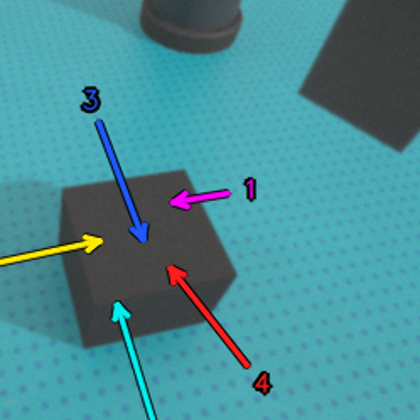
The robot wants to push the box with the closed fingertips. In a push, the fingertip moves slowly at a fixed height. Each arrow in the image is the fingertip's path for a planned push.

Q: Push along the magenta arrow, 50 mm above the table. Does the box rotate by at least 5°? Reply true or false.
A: true
